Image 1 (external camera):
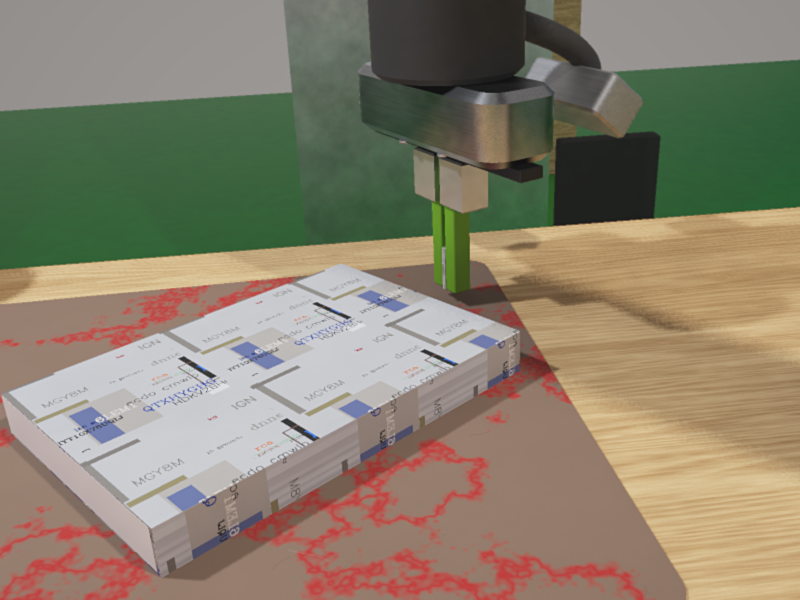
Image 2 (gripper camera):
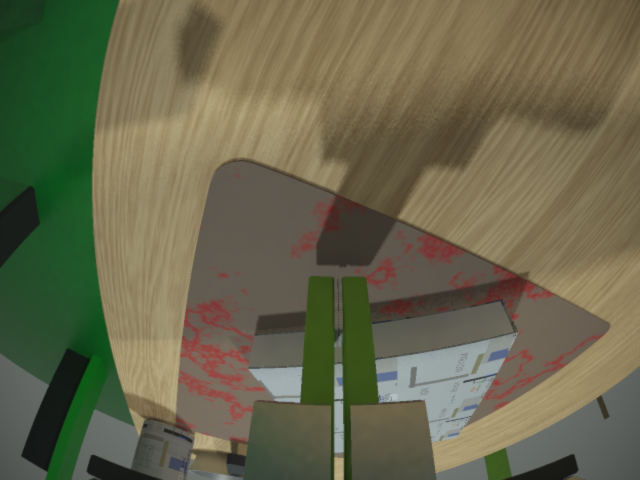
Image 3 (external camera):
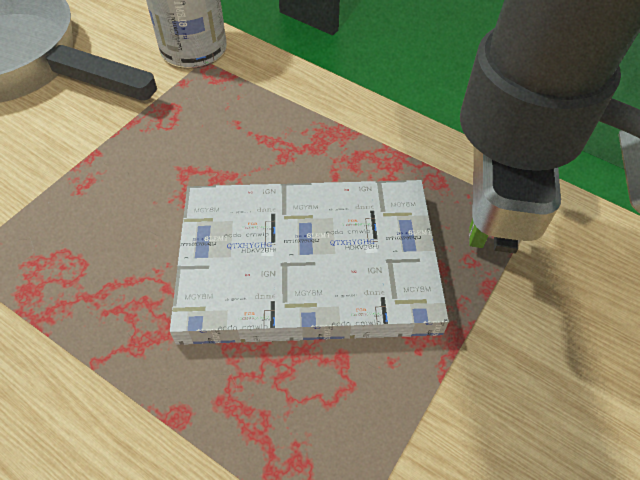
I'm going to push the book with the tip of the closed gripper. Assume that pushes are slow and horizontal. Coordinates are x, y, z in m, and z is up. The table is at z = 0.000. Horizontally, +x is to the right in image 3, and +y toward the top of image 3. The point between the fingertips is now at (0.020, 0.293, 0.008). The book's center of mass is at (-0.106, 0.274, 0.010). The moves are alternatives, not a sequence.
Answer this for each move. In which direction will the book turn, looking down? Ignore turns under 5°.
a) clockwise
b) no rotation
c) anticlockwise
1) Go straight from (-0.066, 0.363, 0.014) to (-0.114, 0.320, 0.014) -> c
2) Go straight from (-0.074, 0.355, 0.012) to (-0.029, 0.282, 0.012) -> a
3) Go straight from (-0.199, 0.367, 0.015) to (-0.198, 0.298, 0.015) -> c
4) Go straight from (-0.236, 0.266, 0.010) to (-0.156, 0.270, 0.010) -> b
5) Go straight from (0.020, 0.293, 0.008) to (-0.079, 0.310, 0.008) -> c
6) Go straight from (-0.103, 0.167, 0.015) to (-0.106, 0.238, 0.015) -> b
